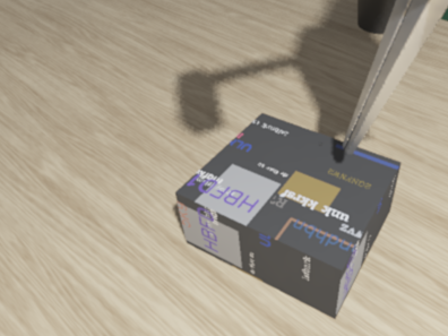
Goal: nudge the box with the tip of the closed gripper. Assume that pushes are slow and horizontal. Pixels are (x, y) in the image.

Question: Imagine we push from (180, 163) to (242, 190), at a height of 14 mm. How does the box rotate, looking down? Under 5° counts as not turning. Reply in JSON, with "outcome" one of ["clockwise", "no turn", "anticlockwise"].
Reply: {"outcome": "no turn"}
